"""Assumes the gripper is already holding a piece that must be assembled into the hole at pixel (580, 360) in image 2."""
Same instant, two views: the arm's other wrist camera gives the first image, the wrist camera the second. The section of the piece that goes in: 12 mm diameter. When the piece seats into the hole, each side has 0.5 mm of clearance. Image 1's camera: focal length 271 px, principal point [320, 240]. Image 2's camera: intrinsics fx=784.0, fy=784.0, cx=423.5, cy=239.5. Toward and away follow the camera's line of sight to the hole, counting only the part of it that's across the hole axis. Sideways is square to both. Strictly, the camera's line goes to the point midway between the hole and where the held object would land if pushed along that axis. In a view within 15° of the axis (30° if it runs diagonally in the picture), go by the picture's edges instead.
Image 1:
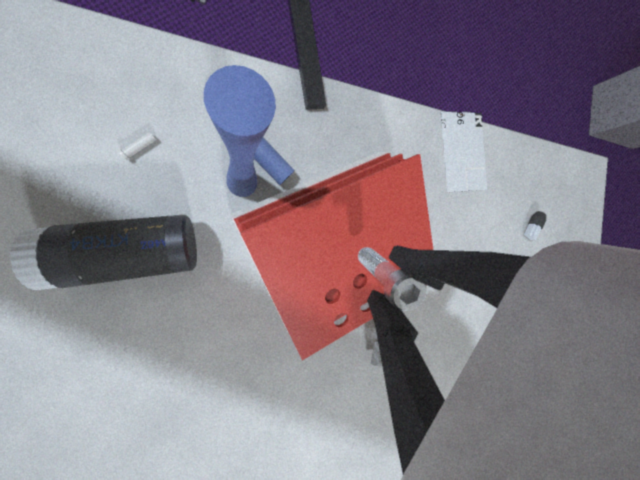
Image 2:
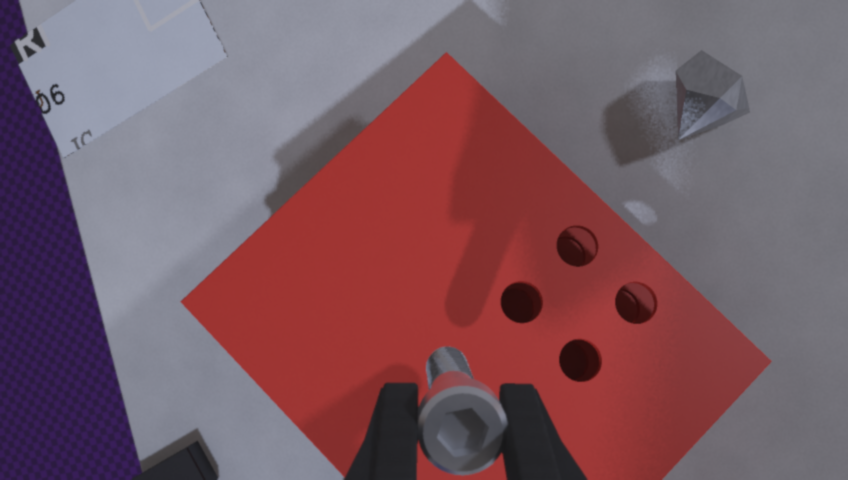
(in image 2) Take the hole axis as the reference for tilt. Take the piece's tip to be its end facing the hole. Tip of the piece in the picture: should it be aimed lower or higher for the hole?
lower
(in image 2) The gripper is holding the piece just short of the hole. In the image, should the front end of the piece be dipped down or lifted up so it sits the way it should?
down
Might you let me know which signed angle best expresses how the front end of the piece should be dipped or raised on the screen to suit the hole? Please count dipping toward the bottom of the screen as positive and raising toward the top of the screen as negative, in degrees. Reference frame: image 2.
+13°
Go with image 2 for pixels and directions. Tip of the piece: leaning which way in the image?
Left
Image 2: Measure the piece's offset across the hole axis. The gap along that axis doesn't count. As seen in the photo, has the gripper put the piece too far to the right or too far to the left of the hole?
It has put it too far to the left.
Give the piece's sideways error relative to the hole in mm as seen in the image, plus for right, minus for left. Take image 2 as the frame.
-40.7 mm
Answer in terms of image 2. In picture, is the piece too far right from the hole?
No
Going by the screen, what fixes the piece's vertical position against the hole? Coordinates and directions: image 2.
Bring it higher
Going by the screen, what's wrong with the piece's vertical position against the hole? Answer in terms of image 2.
It's low
